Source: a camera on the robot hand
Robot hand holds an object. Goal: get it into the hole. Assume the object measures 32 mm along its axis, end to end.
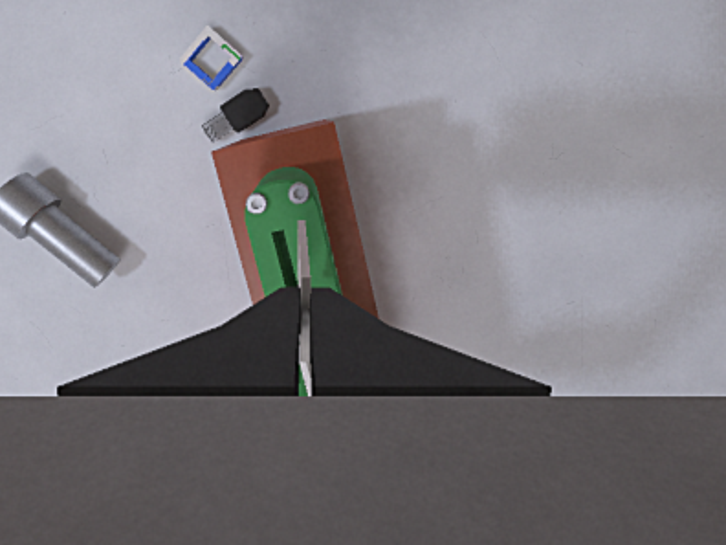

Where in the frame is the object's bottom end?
(301, 256)
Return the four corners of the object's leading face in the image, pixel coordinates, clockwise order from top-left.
(297, 220), (305, 219), (304, 291), (297, 291)
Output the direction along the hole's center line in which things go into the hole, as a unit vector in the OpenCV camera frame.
[0.00, -0.16, 0.99]
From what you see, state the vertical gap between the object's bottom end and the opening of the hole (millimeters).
12.9 mm
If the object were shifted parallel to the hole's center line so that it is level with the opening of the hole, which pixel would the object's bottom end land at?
(301, 244)
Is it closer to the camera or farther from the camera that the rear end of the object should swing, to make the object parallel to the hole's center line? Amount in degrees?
closer, 11.1 degrees
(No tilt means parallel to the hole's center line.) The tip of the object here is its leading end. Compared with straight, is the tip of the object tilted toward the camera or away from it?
The tip is tilted 11.1° toward the camera.
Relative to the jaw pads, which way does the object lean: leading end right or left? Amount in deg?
left, 2.3 degrees
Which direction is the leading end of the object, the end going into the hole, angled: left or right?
left
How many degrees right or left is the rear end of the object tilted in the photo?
3.2° right.
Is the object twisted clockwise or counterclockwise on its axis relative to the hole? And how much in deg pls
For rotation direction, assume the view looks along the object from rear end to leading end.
clockwise, 13.5 degrees
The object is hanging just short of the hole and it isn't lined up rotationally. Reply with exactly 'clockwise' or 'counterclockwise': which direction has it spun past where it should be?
clockwise
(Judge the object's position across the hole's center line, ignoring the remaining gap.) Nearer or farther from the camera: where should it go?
farther
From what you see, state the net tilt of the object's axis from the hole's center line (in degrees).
11.6 degrees
